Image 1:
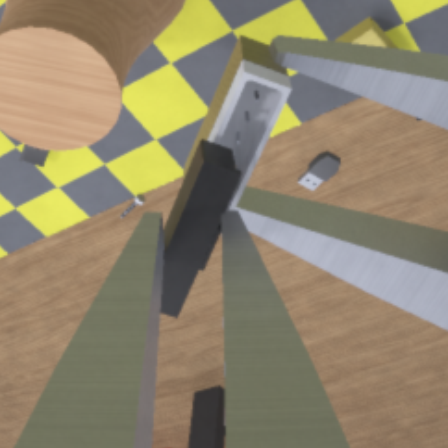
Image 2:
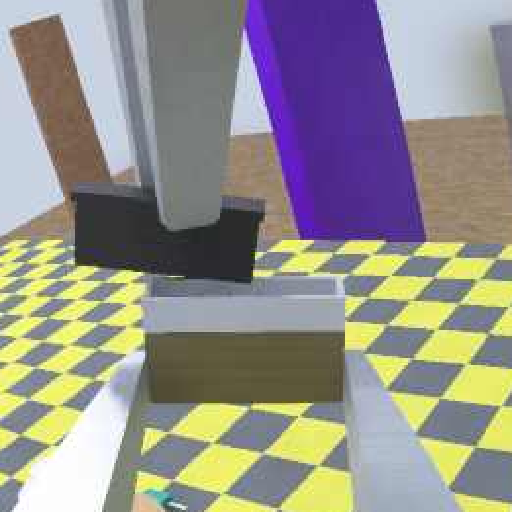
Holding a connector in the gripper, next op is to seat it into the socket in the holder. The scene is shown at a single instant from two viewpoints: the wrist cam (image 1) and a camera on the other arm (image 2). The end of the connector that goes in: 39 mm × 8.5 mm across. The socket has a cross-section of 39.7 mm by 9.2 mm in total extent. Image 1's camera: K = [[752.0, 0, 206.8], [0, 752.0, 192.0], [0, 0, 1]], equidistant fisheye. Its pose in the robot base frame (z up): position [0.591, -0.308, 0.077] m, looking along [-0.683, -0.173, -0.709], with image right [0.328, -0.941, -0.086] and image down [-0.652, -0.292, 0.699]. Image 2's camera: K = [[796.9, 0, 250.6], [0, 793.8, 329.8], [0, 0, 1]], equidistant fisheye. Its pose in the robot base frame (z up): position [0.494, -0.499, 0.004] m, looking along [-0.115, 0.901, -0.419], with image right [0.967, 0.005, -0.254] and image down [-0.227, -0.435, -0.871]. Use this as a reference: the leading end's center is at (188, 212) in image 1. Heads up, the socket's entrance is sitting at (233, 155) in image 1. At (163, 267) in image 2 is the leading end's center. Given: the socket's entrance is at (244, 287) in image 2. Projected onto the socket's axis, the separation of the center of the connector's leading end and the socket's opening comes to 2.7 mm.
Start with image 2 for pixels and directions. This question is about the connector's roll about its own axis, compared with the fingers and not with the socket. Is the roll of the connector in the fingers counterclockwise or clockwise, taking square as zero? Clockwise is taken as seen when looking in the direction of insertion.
Clockwise
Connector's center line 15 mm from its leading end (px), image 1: (189, 240)
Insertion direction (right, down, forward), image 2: [0.02, 0.90, 0.44]
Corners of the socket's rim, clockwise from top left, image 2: (154, 280), (335, 278), (339, 295), (148, 297)
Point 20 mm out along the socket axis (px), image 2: (241, 197)
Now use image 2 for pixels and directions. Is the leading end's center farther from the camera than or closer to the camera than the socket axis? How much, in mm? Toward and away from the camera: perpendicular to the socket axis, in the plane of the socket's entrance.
Farther, 7 mm
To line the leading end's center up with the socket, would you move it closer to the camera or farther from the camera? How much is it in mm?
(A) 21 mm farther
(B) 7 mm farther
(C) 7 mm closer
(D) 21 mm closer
C
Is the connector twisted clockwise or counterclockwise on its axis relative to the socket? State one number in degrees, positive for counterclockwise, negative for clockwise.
-1
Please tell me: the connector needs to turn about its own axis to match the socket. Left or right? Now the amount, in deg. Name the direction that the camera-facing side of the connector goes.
Right, 1 degree
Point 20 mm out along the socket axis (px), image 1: (236, 200)
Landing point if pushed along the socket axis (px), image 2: (164, 279)
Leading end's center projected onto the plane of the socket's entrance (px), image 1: (188, 206)
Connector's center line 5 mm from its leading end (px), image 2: (165, 246)
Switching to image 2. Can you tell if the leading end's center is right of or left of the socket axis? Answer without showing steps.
Left
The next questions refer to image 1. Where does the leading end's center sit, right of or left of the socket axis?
Left
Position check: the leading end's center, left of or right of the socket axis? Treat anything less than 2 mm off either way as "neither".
Left
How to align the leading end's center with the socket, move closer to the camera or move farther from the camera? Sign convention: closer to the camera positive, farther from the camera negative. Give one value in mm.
15
